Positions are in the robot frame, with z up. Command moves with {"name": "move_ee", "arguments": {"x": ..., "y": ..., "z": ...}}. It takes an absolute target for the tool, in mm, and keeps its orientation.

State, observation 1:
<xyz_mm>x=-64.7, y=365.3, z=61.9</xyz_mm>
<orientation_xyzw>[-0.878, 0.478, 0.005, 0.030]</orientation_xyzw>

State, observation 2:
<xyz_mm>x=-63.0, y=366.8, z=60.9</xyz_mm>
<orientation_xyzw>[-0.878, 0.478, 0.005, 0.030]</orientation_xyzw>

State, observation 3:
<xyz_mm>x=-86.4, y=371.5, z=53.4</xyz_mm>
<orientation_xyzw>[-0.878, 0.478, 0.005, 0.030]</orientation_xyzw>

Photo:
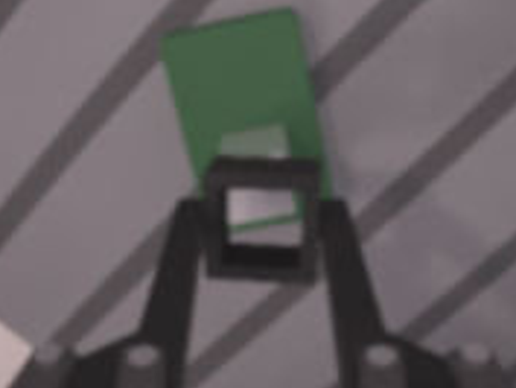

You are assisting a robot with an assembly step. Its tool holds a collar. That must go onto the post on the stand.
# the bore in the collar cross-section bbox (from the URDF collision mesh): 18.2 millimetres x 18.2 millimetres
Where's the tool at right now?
x=-86.4, y=371.5, z=53.4
